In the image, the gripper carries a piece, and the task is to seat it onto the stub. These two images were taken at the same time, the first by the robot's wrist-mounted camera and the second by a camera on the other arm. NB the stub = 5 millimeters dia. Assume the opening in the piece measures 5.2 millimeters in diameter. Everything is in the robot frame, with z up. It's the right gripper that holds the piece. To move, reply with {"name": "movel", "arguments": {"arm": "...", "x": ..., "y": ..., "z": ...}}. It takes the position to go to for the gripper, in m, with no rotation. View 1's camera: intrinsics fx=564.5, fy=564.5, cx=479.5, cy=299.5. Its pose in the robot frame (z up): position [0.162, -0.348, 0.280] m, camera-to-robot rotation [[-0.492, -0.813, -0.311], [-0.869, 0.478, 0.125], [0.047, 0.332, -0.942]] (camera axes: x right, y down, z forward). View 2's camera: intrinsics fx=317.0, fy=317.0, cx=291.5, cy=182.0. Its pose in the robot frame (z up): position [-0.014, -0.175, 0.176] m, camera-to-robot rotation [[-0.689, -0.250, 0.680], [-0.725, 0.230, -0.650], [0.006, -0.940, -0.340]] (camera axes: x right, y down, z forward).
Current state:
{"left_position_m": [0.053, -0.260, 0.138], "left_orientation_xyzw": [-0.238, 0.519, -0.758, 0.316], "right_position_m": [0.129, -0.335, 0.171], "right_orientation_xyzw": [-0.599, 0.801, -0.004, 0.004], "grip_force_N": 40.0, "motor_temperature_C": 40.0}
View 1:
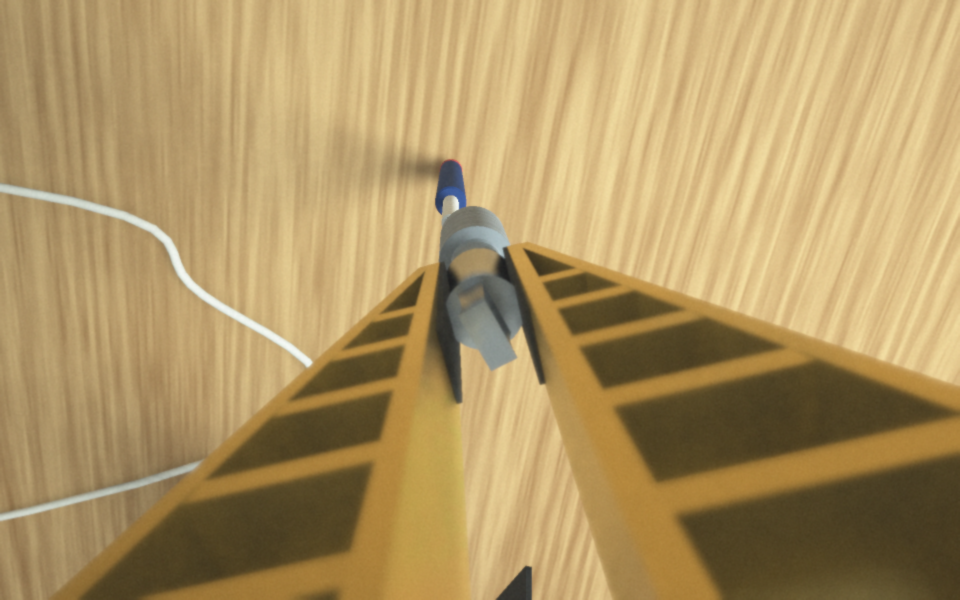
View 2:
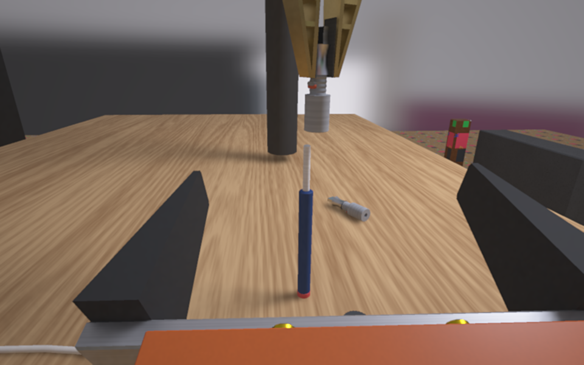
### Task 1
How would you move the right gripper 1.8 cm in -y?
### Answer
{"name": "movel", "arguments": {"arm": "right", "x": 0.129, "y": -0.353, "z": 0.171}}
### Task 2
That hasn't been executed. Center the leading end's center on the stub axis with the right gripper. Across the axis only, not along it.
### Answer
{"name": "movel", "arguments": {"arm": "right", "x": 0.133, "y": -0.331, "z": 0.171}}
